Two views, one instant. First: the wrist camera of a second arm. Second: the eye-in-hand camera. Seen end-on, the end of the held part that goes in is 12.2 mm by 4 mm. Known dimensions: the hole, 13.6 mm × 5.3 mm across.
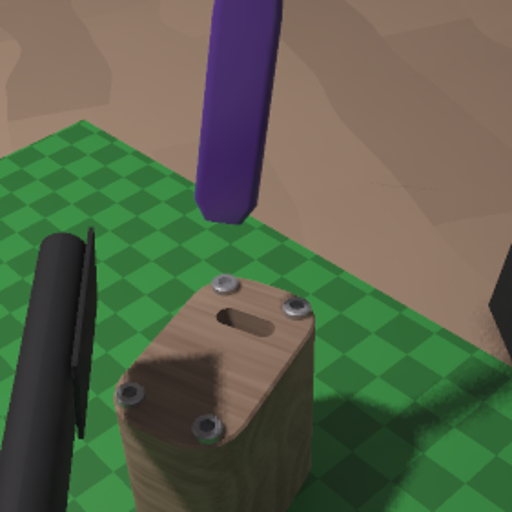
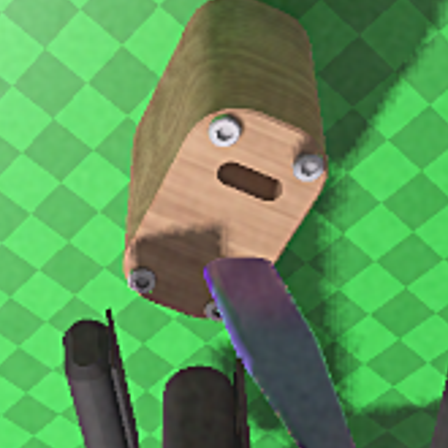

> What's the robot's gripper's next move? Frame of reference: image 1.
Swing the held part's back end 9.4 deg left and 16.2 deg to the near side, pivoting on its leading end. Turn it 24.2 deg clockwise, as seen from its back end. Shift the held part 3.3 mm right and 0.6 mm to the near side. Then push it straight in.
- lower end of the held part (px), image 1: [223, 221]
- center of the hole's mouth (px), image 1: [245, 322]
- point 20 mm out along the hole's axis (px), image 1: [241, 248]
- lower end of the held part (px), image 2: [235, 263]
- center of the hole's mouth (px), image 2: [249, 181]
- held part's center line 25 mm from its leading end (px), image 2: [261, 315]
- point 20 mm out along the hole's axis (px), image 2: [253, 242]
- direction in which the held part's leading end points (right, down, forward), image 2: [-0.08, -0.46, 0.88]
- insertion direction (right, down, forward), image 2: [0.05, -0.70, 0.71]
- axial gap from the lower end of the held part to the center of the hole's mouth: 26.6 mm
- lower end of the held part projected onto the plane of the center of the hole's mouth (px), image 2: [232, 180]
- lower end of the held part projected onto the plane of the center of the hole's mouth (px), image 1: [229, 321]
